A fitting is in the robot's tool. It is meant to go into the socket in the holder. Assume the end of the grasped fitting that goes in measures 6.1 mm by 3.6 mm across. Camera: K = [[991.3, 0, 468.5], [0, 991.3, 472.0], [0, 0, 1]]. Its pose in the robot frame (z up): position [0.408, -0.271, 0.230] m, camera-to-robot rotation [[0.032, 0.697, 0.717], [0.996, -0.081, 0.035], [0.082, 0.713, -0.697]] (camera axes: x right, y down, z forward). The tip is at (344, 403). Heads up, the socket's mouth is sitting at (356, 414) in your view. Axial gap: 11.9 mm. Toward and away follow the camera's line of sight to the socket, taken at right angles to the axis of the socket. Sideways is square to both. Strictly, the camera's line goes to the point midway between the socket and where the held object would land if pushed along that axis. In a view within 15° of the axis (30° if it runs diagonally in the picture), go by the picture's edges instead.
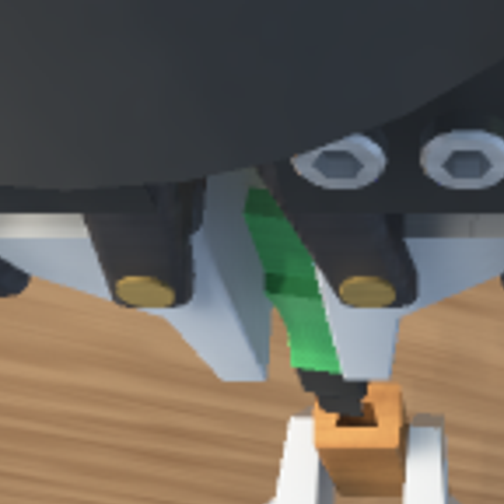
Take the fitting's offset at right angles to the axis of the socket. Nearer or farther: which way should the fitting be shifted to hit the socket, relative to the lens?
Farther

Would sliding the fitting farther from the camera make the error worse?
No

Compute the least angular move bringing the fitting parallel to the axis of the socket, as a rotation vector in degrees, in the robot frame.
[1, 2, 1]

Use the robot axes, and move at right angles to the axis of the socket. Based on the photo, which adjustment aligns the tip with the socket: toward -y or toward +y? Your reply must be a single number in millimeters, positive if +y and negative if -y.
0

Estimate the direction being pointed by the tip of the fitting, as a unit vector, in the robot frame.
[0.90, 0.00, -0.44]

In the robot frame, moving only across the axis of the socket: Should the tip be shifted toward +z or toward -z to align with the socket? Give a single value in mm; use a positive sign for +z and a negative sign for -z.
-2

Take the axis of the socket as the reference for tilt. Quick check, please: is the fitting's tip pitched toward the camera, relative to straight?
Yes

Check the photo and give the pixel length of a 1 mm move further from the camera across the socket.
6.1

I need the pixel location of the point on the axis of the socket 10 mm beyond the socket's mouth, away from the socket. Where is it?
(348, 392)

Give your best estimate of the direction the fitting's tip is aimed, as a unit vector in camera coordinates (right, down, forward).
[-0.01, 0.31, 0.95]

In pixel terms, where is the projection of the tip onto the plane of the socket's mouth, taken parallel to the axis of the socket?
(354, 430)

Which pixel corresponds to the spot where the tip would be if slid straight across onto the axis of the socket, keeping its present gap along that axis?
(346, 387)
